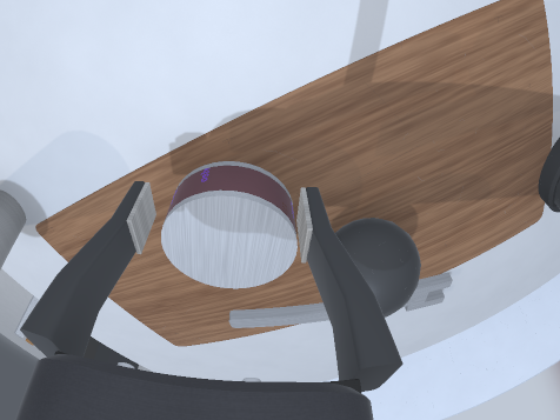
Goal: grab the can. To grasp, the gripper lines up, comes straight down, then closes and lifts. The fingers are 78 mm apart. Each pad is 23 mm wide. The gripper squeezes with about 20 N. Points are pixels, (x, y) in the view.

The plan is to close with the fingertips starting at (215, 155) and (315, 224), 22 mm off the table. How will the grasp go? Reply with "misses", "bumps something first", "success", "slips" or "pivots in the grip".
slips
